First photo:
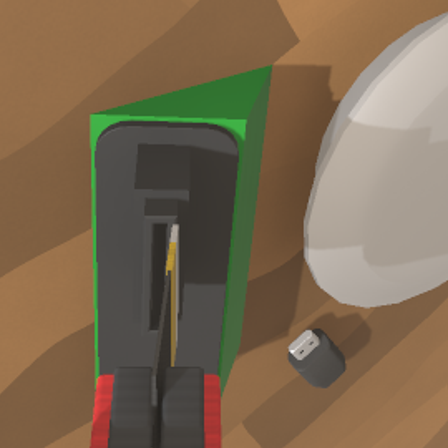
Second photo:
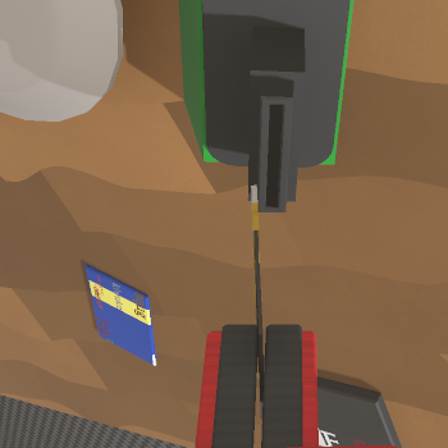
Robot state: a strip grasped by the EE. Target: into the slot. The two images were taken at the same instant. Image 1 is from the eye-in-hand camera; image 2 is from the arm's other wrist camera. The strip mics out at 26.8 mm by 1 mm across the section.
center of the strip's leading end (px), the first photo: (175, 282)
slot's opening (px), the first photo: (158, 280)
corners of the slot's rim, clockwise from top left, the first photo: (153, 224), (167, 224), (162, 331), (150, 331)
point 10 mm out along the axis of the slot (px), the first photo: (156, 322)
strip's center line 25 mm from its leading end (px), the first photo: (158, 410)
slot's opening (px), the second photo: (273, 159)
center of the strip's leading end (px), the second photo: (255, 232)
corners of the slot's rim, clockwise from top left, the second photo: (269, 105), (283, 105), (277, 208), (265, 208)
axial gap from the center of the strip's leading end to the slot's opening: 0.96 cm
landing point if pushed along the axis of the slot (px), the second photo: (257, 193)
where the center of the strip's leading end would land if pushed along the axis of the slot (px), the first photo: (176, 242)
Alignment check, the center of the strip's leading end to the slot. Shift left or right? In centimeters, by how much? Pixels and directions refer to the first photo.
left, 0.30 cm
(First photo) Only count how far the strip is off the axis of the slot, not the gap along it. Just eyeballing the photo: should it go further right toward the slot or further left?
It should go further left.
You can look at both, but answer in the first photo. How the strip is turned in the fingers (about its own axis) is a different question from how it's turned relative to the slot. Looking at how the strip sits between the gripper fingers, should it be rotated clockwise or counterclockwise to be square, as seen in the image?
Clockwise
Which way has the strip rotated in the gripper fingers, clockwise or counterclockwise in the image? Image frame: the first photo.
Counterclockwise
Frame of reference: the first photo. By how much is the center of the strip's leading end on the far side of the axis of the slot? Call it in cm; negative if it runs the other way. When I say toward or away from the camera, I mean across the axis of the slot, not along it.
-0.97
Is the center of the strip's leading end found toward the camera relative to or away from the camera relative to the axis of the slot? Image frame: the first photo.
toward
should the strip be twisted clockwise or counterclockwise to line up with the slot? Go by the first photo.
clockwise
